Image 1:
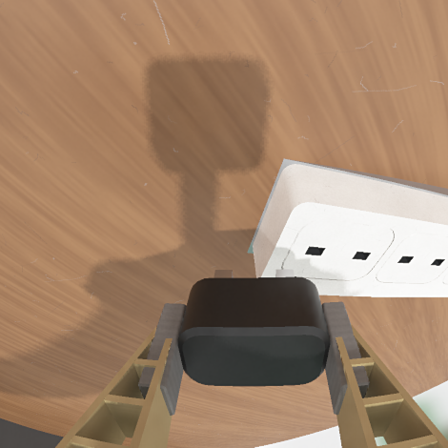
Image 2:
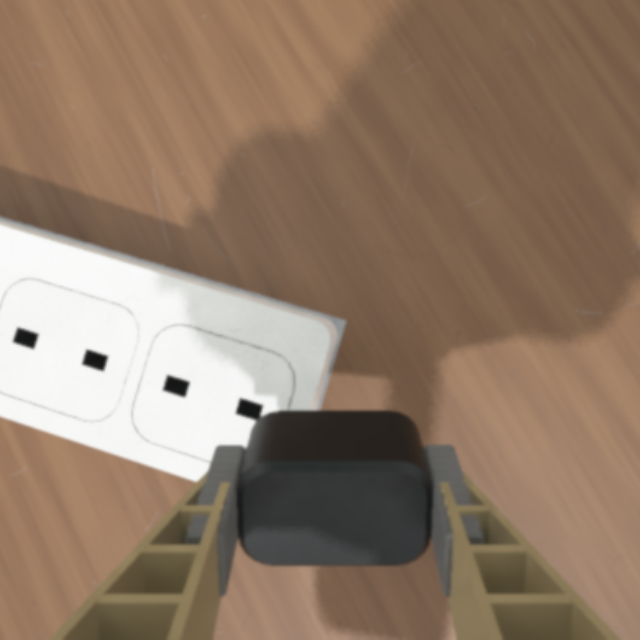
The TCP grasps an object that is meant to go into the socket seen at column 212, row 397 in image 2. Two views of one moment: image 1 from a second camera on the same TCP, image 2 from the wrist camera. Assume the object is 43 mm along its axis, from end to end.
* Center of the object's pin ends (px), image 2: (334, 417)
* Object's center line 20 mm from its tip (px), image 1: (254, 309)
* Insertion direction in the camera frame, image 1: [-0.08, -0.65, 0.75]
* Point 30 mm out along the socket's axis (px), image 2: (178, 416)
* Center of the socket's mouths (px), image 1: (339, 253)

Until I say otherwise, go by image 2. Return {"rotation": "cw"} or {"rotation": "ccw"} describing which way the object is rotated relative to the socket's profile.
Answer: {"rotation": "ccw"}

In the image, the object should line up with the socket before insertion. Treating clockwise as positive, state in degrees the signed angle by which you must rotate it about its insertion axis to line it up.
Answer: +16°
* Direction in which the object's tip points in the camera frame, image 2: [0.00, -0.24, 0.97]

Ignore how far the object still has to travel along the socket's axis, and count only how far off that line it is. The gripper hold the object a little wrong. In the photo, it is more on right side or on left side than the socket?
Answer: Right side

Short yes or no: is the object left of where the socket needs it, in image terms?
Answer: No
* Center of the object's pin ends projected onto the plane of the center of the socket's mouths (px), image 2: (337, 411)

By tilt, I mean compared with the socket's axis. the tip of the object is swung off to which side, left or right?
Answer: left

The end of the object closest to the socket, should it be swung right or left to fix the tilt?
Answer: It should be swung right.

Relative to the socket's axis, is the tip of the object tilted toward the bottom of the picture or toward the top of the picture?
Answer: Up

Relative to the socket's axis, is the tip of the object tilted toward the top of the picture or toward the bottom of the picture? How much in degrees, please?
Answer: Up, 18 degrees
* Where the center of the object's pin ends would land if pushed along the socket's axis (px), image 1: (252, 256)

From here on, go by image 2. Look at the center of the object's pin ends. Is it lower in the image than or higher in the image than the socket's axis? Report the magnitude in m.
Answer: Lower, 0.003 m

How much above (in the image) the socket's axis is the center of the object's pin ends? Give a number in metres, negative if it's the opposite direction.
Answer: -0.003
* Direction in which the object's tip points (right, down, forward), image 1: [0.01, -0.39, 0.92]
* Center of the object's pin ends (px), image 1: (254, 273)
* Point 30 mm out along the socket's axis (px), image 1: (360, 317)

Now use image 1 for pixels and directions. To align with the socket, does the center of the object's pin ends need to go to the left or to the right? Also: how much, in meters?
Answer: Right, 0.034 m

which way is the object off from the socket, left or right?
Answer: left
